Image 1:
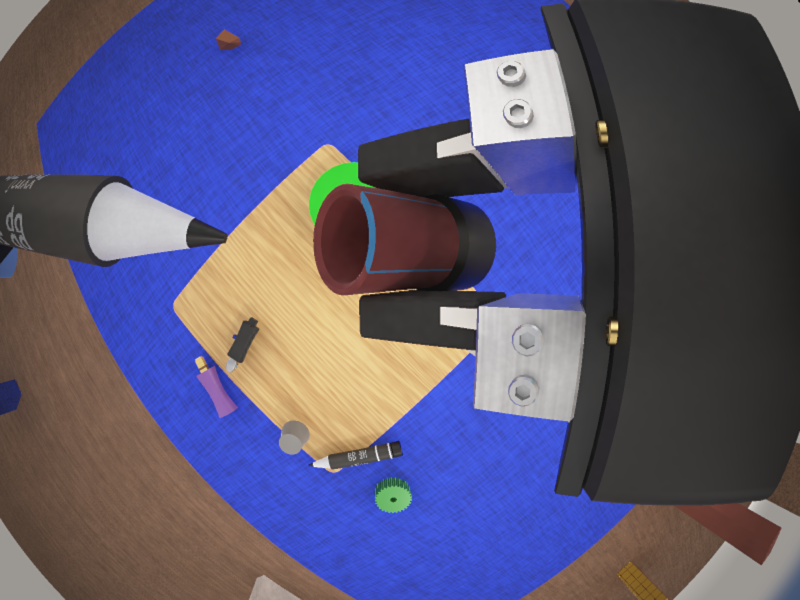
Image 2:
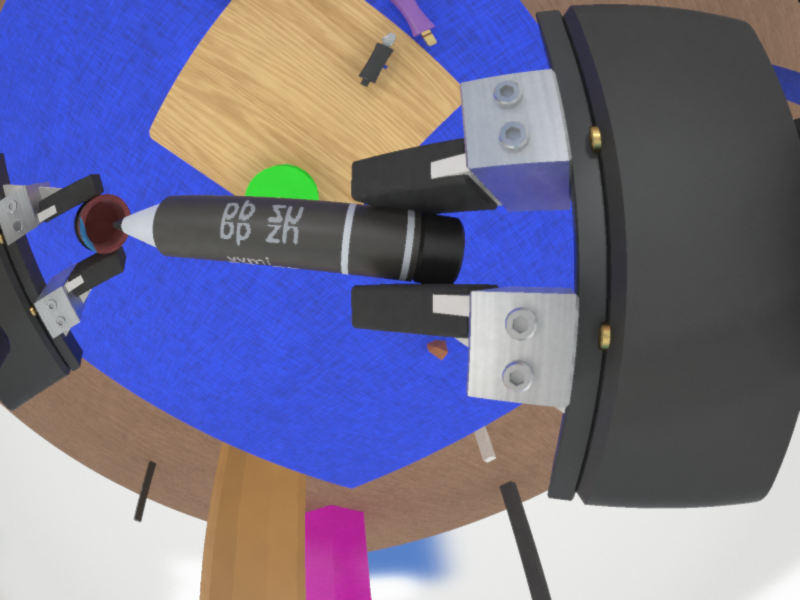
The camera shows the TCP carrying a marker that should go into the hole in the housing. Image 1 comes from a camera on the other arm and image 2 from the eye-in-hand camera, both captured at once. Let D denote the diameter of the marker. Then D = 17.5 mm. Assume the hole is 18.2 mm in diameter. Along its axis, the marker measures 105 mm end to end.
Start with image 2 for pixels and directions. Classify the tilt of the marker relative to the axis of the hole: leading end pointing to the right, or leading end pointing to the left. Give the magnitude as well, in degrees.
32° left

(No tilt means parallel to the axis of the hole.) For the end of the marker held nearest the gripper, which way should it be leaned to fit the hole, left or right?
left

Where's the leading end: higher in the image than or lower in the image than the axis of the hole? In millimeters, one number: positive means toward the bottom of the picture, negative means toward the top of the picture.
0.1

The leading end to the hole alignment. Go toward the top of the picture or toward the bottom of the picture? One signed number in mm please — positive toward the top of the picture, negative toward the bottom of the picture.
0.1
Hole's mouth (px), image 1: (338, 239)
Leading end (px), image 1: (225, 238)
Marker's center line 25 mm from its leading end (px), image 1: (115, 222)
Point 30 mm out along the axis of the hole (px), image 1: (184, 240)
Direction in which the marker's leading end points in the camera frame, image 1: [0.96, 0.17, 0.20]
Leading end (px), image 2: (114, 224)
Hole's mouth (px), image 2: (106, 223)
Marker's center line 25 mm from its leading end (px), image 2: (169, 225)
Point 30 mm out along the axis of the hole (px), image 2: (117, 225)
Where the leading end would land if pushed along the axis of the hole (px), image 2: (106, 223)
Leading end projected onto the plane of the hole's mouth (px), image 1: (337, 238)
